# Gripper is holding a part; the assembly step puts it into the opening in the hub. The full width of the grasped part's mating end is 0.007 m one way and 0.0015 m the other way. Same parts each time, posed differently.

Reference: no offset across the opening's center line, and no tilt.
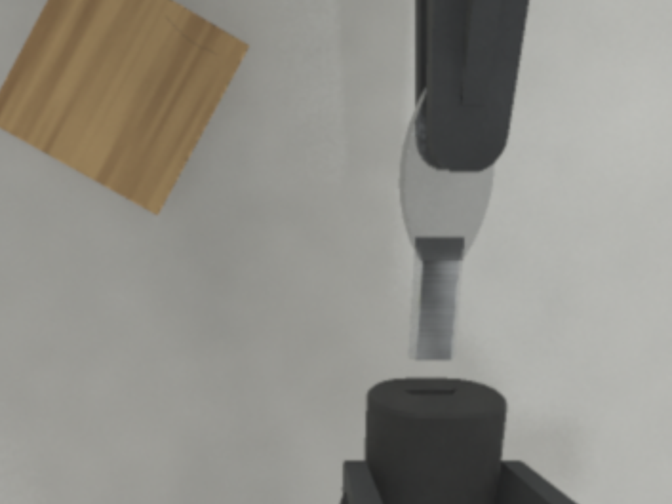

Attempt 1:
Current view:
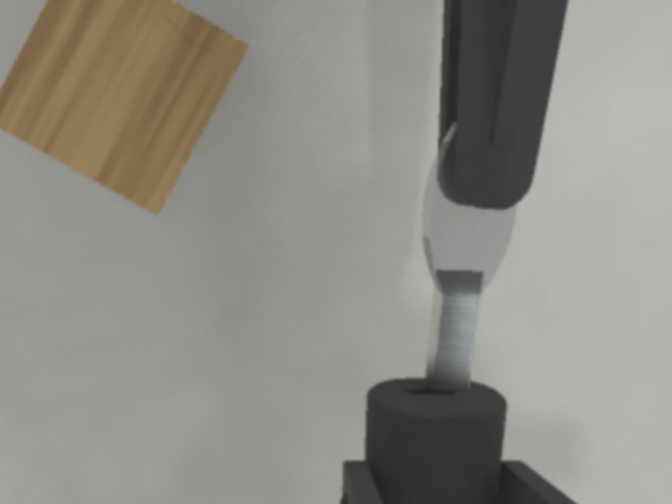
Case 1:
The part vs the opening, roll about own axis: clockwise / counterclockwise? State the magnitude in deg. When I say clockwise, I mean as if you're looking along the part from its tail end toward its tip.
Counterclockwise, 4°
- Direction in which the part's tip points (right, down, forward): [-0.04, 0.96, 0.26]

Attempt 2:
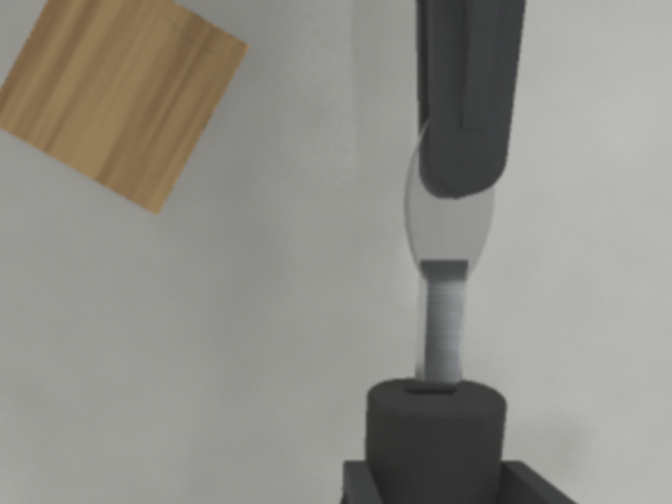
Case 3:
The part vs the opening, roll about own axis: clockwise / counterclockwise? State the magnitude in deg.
0°
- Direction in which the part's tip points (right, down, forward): [-0.01, 0.99, 0.14]

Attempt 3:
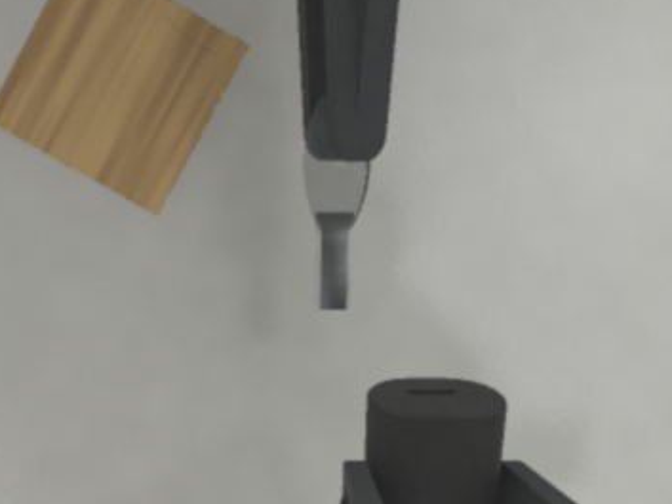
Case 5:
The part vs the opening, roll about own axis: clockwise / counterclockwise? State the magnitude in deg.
Counterclockwise, 1°
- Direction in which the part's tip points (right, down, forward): [-0.01, 0.98, 0.20]

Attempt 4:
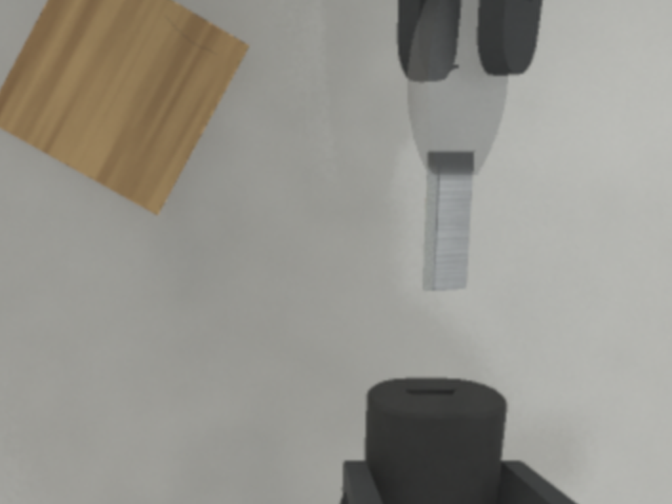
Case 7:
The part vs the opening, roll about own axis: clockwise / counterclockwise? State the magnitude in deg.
Counterclockwise, 22°
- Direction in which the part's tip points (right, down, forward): [0.01, 0.97, 0.24]

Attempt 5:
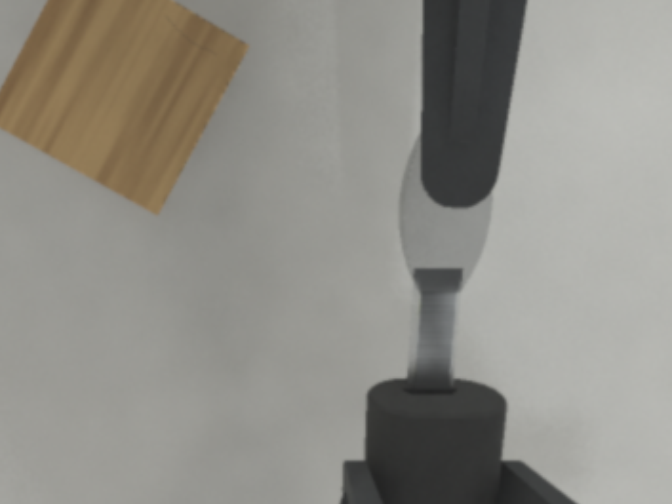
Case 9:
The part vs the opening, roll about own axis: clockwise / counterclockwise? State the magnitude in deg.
0°
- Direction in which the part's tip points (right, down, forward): [0.00, 0.96, 0.30]

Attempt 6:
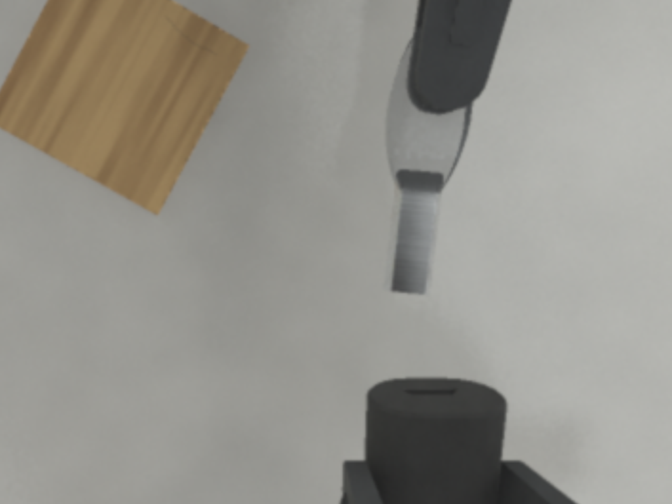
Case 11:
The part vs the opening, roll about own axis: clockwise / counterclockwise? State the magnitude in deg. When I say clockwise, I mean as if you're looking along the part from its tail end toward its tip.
Clockwise, 3°
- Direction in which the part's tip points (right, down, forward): [-0.10, 0.99, 0.07]

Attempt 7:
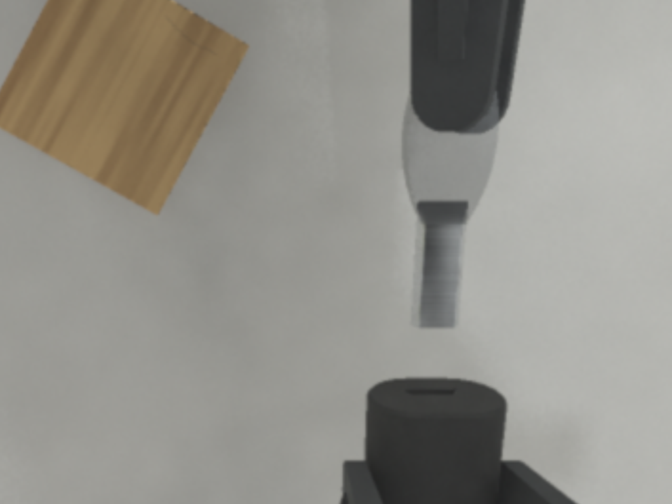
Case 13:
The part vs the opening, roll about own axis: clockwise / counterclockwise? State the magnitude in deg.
0°
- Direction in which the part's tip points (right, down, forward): [0.00, 0.96, 0.29]
